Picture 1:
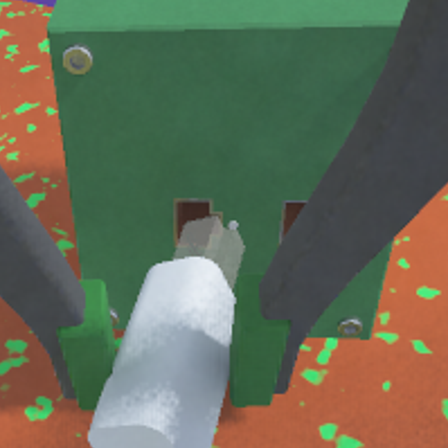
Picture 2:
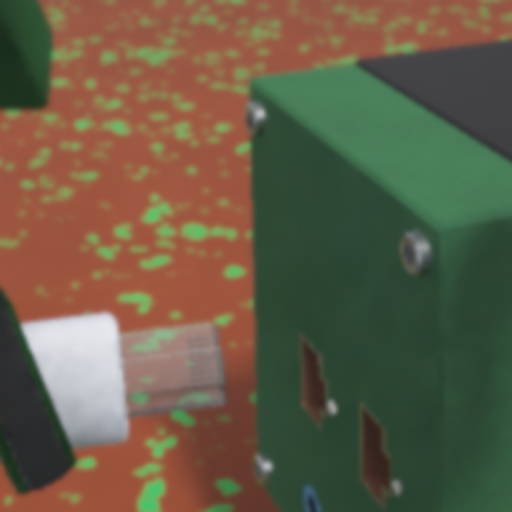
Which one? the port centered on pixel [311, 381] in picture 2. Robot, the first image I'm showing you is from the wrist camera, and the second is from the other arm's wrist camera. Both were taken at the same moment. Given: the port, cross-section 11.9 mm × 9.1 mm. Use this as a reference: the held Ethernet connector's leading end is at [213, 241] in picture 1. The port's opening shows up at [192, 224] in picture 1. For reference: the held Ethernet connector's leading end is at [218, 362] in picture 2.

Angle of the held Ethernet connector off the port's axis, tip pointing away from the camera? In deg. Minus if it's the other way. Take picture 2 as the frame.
-8
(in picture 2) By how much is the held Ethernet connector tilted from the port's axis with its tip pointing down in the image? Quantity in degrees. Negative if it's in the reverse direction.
4
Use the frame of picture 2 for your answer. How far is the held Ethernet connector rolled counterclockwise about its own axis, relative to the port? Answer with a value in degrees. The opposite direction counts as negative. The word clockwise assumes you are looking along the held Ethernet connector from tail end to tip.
24
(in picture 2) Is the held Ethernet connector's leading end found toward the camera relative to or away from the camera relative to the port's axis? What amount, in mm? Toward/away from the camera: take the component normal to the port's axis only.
toward, 9.3 mm
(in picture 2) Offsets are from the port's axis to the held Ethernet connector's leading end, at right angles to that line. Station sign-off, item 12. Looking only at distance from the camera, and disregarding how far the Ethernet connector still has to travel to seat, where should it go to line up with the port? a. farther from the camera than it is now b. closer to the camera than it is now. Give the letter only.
a
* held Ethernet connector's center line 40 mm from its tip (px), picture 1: [162, 403]
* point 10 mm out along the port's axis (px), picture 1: [189, 254]
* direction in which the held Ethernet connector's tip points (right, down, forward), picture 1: [0.29, -0.75, 0.60]
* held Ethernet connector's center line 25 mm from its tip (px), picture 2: [52, 384]
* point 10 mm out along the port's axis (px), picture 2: [252, 393]
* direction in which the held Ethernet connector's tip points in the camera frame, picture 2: [0.98, -0.10, 0.15]
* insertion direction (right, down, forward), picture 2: [0.95, -0.12, 0.30]
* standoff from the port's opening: 17.2 mm
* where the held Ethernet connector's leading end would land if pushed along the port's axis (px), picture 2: [323, 341]
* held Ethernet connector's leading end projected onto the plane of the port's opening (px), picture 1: [217, 187]
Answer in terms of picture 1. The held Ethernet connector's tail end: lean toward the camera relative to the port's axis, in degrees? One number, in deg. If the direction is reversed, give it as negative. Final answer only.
-2
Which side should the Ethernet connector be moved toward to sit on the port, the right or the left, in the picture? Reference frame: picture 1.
left
